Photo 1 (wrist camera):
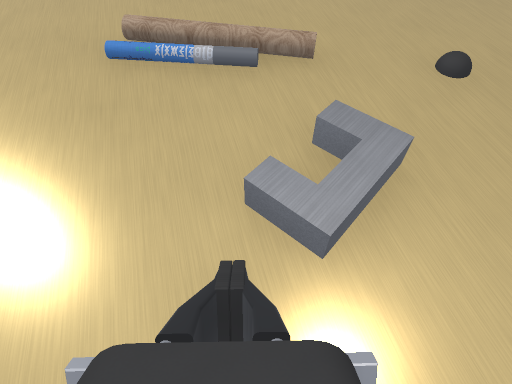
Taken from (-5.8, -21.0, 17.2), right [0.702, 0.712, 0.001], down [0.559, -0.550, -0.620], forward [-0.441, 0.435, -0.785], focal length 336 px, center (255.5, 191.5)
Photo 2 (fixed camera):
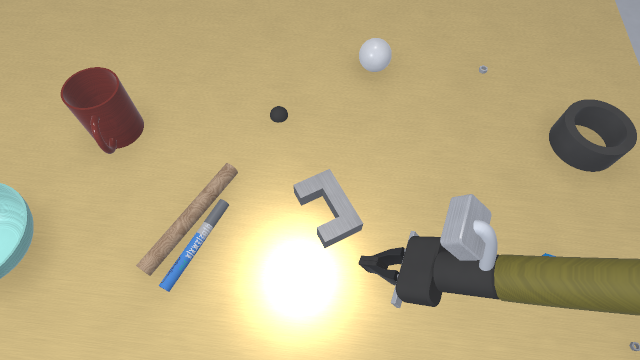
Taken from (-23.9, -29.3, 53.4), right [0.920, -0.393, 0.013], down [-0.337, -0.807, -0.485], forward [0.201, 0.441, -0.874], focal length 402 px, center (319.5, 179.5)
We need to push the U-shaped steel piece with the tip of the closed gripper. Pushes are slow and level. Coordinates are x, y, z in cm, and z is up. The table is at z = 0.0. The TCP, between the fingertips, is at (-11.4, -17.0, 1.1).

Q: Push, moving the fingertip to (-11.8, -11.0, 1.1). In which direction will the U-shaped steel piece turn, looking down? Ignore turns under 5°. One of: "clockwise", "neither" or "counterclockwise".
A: neither

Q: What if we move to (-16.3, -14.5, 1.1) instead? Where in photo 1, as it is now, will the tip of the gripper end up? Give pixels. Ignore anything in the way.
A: (210, 200)

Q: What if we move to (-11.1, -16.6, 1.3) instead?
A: (243, 279)
